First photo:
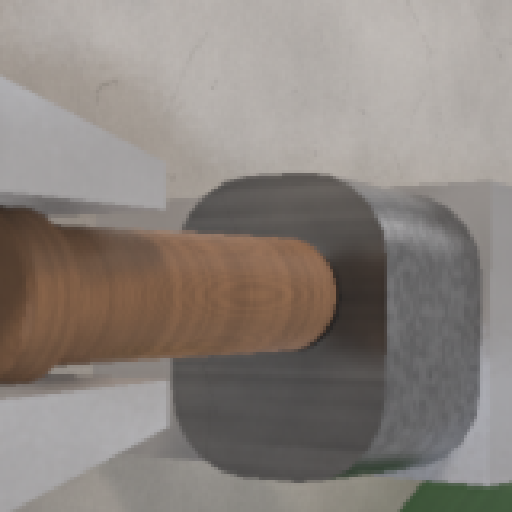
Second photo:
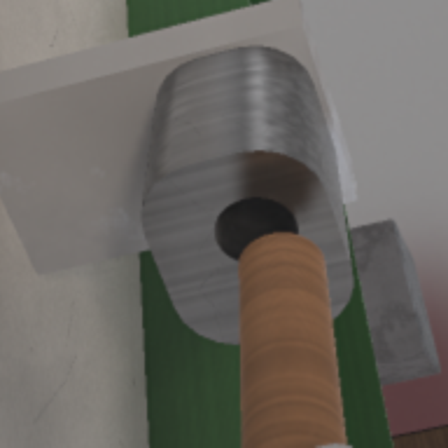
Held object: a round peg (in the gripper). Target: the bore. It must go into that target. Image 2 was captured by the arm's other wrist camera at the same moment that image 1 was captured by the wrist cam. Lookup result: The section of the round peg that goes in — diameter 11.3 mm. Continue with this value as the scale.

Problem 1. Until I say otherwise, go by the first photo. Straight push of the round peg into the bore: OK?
Not yet. Swing the round peg's rear end 2.4 degrees up in the image, pivoting on its tip. Shift the round peg 3.3 mm farther from the camera. Then slide it straight in.
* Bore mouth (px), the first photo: (290, 297)
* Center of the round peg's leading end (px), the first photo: (284, 294)
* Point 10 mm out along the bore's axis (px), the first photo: (241, 293)
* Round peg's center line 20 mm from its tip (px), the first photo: (172, 294)
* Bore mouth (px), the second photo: (256, 231)
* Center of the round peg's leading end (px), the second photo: (281, 266)
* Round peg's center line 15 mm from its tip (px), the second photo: (288, 370)
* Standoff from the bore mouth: 7.2 mm
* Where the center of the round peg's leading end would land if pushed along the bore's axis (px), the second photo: (279, 225)
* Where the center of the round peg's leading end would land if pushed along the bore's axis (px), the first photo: (318, 297)
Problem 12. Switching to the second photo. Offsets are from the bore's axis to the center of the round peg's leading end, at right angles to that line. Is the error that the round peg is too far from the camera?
No
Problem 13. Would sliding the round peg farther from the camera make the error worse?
No
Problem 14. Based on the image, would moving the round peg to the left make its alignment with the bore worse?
No
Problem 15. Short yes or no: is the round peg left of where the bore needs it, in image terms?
No
